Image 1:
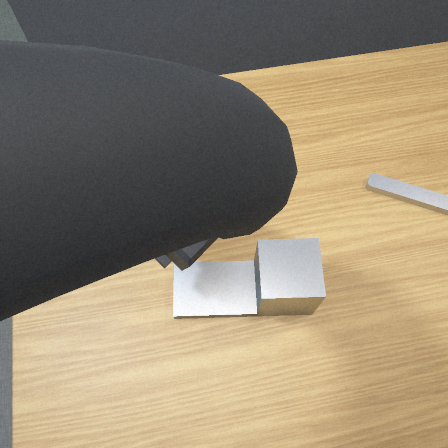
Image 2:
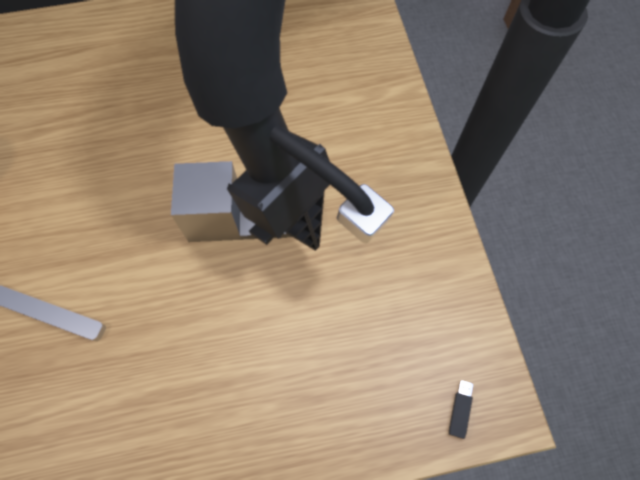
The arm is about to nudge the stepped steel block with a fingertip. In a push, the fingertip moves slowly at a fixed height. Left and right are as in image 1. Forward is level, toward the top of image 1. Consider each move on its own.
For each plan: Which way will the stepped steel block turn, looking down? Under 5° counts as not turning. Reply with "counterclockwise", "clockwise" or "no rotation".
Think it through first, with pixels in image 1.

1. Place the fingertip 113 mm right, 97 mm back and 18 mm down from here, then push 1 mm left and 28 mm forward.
Center of mass: (271, 281)
Path: (287, 330) to (285, 303)
Looking along the push, its line passes 15 mm right of the center of mass.
Pushing on the right turns it counterclockwise.
Answer: counterclockwise

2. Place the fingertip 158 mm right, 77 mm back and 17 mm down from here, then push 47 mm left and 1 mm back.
Center of mass: (271, 281)
Path: (330, 310) to (285, 311)
Looking along the push, its line passes 29 mm left of the center of mass.
Pushing on the left turns it clockwise.
Answer: clockwise

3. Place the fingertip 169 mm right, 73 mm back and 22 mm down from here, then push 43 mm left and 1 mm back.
Center of mass: (271, 281)
Path: (338, 307) to (297, 309)
Looking along the push, its line passes 25 mm left of the center of mass.
Pushing on the left turns it clockwise.
Answer: clockwise

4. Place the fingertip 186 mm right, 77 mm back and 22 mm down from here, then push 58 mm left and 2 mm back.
Center of mass: (271, 281)
Path: (355, 311) to (300, 313)
Looking along the push, its line passes 29 mm left of the center of mass.
Pushing on the left turns it clockwise.
Answer: clockwise

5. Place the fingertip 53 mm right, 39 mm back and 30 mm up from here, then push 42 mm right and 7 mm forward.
Center of mass: (271, 281)
Path: (229, 260) to (272, 253)
Looking along the push, its line passes 18 mm left of the center of mass.
Pushing on the left turns it clockwise.
Answer: clockwise
